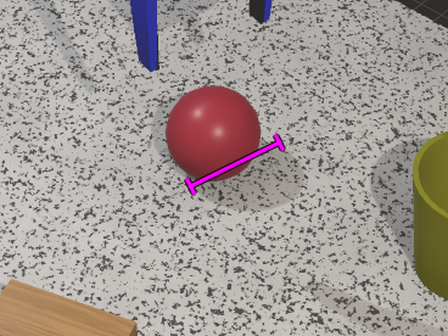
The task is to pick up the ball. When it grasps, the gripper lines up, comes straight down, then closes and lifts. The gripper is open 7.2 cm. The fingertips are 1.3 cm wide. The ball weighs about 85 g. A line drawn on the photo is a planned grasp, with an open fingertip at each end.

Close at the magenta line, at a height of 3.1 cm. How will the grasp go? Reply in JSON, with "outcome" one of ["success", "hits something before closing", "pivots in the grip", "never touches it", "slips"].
{"outcome": "slips"}
